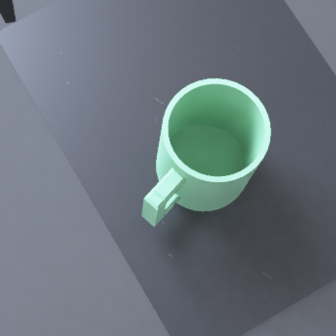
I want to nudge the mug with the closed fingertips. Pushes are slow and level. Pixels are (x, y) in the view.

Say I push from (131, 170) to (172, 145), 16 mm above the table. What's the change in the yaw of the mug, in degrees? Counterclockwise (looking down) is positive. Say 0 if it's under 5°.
-12

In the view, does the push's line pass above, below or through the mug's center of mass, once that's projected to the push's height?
Above it

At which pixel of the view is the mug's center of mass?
(202, 157)

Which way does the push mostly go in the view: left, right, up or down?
right
